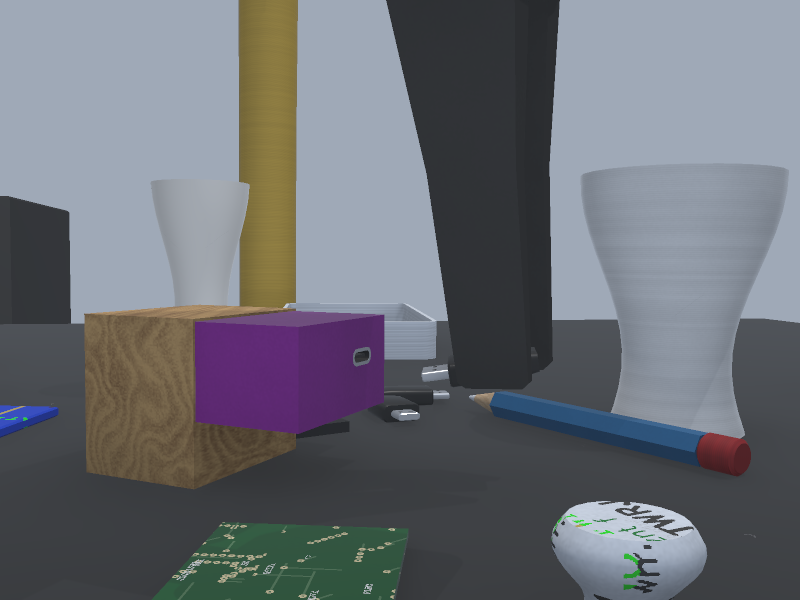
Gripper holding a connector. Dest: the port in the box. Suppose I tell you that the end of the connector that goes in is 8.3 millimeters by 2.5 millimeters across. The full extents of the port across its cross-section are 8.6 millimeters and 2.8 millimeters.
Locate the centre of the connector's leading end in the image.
(422,374)
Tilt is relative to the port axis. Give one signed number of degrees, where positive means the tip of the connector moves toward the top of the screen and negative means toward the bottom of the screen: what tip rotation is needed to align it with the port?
12
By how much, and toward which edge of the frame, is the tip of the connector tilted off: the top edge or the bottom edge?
12° toward the bottom edge
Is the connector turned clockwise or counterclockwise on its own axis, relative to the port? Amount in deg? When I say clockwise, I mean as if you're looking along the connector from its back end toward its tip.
counterclockwise, 6°
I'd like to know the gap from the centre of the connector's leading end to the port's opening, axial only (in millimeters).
17.7 mm
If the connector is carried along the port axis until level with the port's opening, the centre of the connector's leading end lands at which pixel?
(361,370)
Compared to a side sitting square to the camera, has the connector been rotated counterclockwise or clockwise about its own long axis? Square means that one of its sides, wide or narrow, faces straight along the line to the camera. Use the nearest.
counterclockwise
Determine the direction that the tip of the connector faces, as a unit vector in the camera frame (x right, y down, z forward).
[-0.99, 0.14, 0.09]
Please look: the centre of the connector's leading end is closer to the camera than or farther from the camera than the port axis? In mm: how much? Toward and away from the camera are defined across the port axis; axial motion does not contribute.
farther, 0.6 mm
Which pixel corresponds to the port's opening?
(361,356)
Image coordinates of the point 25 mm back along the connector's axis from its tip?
(519,361)
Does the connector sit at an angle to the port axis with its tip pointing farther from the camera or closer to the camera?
closer
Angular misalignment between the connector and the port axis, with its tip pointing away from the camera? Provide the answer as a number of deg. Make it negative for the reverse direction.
-18
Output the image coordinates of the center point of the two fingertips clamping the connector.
(507,377)
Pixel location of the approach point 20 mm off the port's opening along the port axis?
(431,360)
